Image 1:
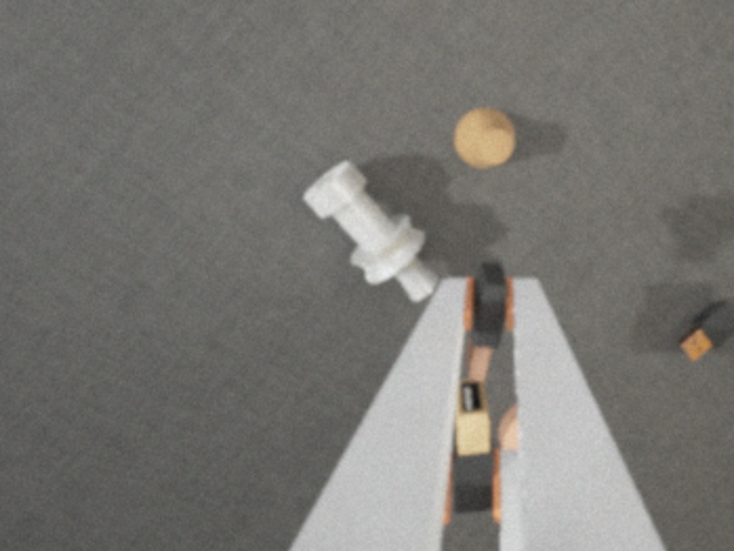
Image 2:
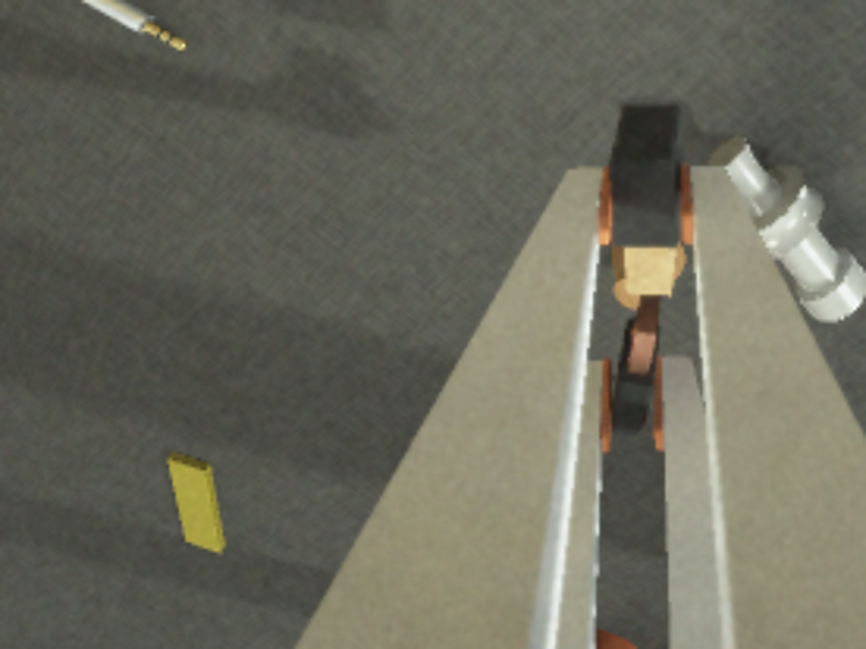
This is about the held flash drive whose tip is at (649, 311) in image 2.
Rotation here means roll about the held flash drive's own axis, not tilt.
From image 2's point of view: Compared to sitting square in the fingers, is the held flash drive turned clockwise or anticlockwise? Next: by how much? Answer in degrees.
7 degrees clockwise
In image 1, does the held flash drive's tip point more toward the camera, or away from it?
away
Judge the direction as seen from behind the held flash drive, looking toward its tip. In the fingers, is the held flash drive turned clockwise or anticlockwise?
anticlockwise
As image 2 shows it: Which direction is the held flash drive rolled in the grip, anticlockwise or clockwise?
clockwise
